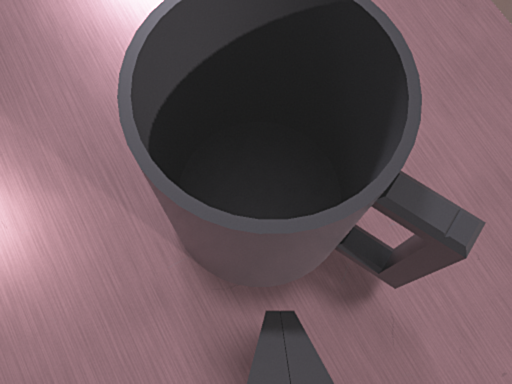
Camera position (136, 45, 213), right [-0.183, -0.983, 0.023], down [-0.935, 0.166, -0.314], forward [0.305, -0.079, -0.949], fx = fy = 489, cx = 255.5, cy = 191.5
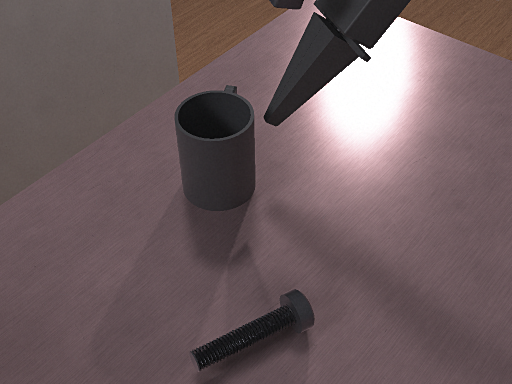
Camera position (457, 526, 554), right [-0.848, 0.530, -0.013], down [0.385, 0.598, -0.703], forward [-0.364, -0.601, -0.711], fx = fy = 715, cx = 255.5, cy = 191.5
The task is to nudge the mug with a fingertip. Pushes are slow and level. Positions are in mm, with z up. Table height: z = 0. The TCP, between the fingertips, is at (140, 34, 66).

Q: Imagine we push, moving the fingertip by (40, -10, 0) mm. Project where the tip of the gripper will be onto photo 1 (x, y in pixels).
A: (285, 196)

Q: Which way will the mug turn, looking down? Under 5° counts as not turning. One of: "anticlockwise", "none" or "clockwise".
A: none

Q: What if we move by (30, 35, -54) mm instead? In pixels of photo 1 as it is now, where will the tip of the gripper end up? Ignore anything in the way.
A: (170, 278)

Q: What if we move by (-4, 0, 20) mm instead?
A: (287, 347)
